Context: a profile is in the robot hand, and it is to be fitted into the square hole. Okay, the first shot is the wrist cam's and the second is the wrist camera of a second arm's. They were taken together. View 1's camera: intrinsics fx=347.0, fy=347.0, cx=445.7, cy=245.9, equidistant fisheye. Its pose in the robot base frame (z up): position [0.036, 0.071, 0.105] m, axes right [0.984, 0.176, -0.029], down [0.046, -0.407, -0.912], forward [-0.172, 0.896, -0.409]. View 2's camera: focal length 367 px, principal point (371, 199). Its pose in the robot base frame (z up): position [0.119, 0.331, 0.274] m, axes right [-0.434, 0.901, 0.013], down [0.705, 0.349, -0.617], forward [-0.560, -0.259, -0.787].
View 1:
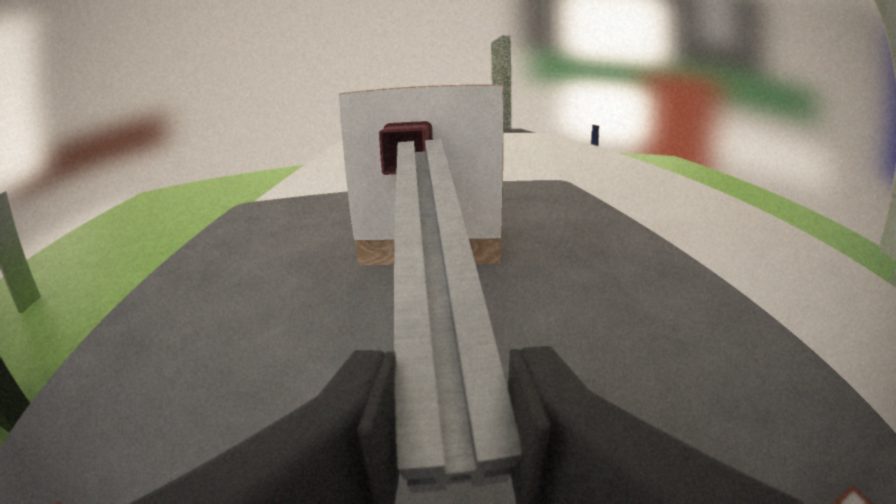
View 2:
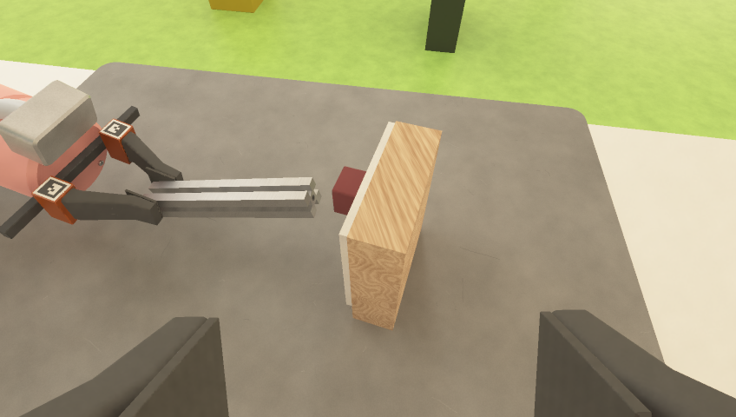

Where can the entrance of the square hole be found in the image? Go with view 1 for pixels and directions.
(402, 151)
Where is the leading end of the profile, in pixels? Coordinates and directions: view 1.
(420, 160)
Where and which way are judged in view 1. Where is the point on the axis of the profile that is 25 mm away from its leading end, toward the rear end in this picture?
(423, 184)
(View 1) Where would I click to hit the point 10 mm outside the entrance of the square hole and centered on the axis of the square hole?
(399, 154)
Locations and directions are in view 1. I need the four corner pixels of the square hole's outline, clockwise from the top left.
(381, 132), (422, 130), (424, 170), (384, 172)
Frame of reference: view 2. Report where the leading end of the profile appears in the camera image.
(313, 197)
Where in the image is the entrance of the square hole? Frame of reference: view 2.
(339, 189)
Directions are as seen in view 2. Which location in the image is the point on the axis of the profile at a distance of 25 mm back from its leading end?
(280, 198)
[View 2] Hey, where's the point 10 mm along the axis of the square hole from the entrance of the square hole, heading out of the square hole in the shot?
(325, 185)
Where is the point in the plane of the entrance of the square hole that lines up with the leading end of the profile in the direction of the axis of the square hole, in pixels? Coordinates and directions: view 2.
(333, 203)
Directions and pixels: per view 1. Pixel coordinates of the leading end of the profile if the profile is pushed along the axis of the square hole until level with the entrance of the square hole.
(423, 155)
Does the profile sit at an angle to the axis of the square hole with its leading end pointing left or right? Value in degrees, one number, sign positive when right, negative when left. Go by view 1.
-8
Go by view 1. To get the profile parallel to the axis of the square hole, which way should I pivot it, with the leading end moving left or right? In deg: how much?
8 degrees right
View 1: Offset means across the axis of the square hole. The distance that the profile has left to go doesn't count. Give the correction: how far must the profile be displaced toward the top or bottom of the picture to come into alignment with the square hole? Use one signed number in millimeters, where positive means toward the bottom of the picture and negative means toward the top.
-2 mm
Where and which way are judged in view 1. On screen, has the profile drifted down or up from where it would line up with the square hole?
Down
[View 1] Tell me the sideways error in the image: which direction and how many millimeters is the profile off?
Right, 11 mm
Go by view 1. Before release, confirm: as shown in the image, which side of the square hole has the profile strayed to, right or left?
Right
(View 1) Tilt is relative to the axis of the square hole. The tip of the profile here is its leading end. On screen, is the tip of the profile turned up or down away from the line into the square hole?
up
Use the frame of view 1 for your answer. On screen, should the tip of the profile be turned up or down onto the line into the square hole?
down
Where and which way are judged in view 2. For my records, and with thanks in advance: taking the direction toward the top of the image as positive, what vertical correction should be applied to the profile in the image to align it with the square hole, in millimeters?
+10 mm
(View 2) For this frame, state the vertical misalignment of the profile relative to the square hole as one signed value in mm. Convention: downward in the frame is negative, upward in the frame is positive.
-10 mm
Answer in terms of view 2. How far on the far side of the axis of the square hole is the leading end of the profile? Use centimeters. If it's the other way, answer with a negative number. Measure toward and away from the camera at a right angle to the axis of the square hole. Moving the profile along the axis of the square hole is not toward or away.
-0.4
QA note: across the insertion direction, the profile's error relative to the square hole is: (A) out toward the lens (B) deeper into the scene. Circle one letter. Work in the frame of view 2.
A
